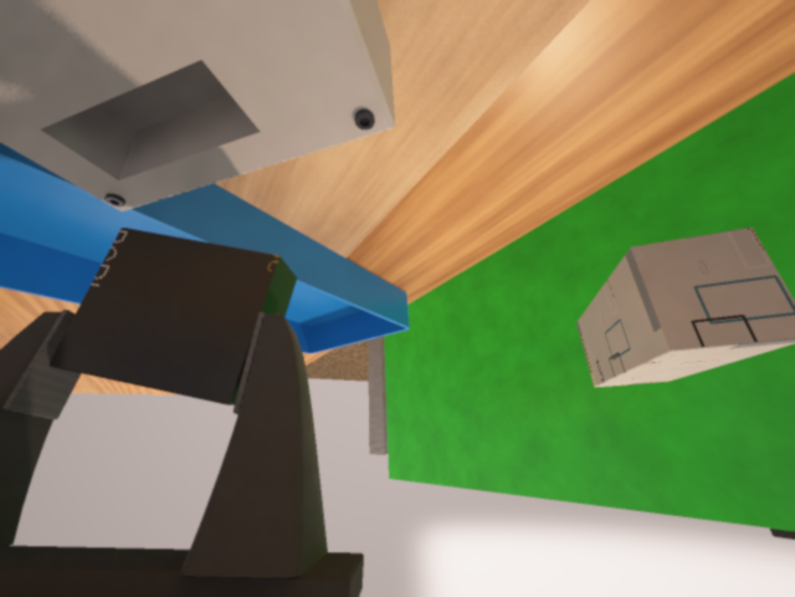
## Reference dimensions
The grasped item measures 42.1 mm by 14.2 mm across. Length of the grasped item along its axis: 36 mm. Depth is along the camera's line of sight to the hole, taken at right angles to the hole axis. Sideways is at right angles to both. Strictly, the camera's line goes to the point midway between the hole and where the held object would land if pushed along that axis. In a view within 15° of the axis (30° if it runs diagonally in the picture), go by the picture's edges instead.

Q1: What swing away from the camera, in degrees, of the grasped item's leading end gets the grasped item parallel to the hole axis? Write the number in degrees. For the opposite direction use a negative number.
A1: 12
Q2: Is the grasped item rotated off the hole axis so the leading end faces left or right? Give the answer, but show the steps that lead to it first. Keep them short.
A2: Leading end at [215, 253]
30 mm back along its center line: [169, 363]
If it were straight, that would be at [192, 364]
The difference has a component of 21.2 px left
At about 4.97 px/mm, that's 21.2 / 4.97 = 4.3 mm
Its tail end leans asin(4.3 / 30) = 8° that way, so its leading end points right
Answer: right
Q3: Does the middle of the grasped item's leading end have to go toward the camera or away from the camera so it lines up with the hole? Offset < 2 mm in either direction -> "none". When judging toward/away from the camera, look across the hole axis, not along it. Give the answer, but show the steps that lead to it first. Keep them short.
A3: Leading end at [215, 253], hole at [152, 130]
Gap along the axis ≈ 17.4 mm
Pushed straight in, it lands at [225, 201]
Its miss has a component of 40.0 px away from the camera
Scale that way ≈ 2.5 px/mm
Offset = 40.0 / 2.5 = 16.0 mm
Answer: toward
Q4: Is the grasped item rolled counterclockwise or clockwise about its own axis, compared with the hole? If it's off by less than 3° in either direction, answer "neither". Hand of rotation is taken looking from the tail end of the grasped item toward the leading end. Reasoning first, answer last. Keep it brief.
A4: Across its leading end, its midline runs from [143, 240] to [289, 266]
Matched to the hole, that would run from [161, 251] to [278, 255]
So it's rolled about 17° clockwise
Answer: clockwise
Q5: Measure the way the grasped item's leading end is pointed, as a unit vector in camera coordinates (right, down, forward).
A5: [0.19, -0.93, 0.31]
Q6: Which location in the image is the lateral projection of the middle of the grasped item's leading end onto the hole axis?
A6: [131, 192]
